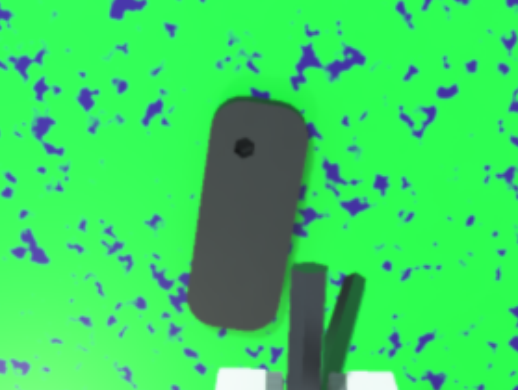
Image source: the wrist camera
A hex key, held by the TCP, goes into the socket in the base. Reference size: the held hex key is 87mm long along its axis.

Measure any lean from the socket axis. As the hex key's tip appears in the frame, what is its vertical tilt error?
Tip tilted down

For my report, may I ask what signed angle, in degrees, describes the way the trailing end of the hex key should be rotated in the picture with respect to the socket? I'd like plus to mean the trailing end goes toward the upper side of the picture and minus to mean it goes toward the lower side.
-1.9°

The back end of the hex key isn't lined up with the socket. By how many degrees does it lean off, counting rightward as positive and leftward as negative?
-9.9°

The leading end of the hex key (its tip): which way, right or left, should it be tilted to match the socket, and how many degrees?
Left, 9.9°

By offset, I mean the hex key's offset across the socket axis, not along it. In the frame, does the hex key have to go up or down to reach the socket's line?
It has to go up in the frame.

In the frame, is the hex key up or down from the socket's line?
It's down from the line in the frame.

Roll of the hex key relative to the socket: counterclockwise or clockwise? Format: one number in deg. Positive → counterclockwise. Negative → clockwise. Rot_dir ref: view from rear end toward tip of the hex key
7.5

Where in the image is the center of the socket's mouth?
[244, 147]

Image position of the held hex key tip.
[355, 283]

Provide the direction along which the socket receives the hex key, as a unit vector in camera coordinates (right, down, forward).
[0.02, -0.43, 0.90]

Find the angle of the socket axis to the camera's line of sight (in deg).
13.5°

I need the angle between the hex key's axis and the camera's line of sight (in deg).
18.7°

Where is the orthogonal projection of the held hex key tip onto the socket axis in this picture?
[240, 251]
